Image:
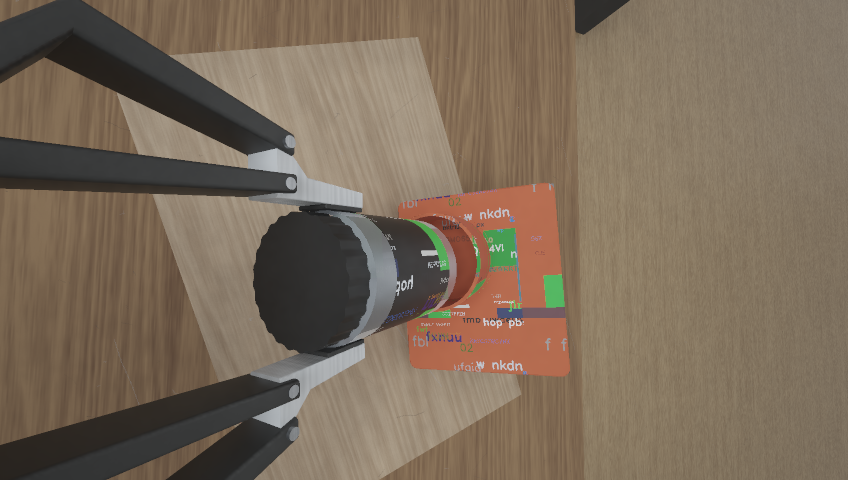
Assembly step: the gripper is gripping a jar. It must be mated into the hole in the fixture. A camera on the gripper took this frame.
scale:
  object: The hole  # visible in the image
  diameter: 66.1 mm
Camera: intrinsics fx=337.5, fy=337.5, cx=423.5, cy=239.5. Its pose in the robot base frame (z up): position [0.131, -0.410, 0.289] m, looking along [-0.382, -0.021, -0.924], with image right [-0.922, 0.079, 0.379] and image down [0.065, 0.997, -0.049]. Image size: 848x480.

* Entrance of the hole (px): (430, 262)
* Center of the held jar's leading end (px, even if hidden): (415, 267)
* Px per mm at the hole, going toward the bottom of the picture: 1.4
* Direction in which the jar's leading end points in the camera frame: [0.50, 0.01, 0.87]
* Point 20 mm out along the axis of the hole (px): (420, 264)
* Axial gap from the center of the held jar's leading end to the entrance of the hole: 26.1 mm
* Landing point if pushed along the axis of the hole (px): (428, 264)
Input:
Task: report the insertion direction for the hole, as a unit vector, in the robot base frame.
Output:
[-0.68, 0.00, -0.73]
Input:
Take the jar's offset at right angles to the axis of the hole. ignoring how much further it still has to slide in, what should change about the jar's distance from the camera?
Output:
make it closer
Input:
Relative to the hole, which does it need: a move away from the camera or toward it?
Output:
toward
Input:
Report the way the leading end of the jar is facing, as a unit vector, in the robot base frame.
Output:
[-0.79, 0.03, -0.61]
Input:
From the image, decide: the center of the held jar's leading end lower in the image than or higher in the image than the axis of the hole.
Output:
Lower
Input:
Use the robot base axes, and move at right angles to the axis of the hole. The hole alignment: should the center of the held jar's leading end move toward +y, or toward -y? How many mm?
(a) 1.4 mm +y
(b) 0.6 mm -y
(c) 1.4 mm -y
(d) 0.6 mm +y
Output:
c
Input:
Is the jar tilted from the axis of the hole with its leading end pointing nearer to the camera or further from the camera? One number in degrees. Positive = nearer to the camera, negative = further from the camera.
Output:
9
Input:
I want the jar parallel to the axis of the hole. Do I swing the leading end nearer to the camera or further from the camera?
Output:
Further
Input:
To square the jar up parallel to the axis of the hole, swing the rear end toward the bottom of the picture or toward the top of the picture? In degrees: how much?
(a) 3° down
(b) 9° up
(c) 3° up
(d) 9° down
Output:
a
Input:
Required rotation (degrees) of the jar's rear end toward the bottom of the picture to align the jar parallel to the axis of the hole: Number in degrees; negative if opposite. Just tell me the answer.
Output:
3
